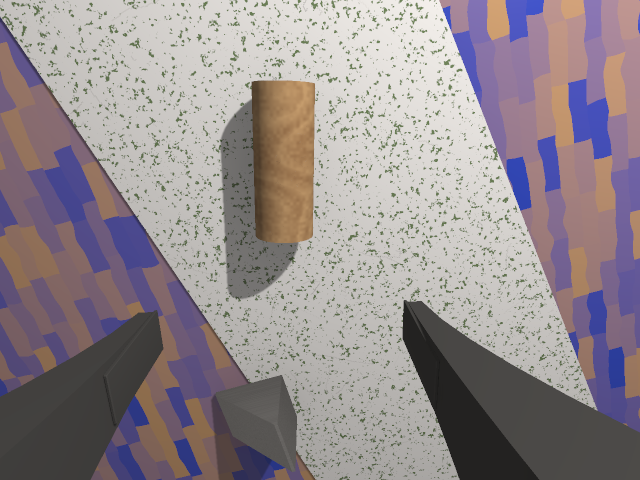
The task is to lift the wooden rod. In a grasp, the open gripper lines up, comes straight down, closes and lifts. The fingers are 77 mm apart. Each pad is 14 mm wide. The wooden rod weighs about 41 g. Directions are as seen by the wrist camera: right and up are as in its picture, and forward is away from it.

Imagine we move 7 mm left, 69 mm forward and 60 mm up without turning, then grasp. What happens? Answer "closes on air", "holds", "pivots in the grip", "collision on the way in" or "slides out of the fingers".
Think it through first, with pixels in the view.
Open fingertips: (202, 174) and (360, 169)
Their height above the table: 42 mm
Way in: clear.
Between the pads: nothing. They close 9 mm short of it.
Answer: closes on air
